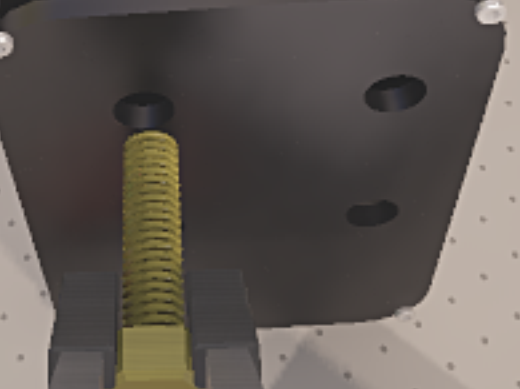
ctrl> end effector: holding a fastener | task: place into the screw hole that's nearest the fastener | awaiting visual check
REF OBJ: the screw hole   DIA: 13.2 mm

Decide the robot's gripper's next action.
Shift the fastener 1.2 mm left and 12.7 mm toward the camera. Then guide it straight in.
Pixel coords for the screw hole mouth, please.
[143, 110]
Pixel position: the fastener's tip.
[150, 145]
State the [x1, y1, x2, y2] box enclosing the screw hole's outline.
[112, 92, 175, 128]
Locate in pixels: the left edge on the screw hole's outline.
[112, 111]
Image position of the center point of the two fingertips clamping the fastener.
[152, 288]
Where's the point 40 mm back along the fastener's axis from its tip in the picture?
[153, 343]
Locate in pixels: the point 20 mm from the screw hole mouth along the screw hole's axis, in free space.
[146, 201]
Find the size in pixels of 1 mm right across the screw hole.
4.8
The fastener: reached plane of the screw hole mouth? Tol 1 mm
yes
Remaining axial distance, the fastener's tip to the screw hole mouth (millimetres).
0.3 mm
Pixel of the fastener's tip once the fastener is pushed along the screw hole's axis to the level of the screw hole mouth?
[150, 144]
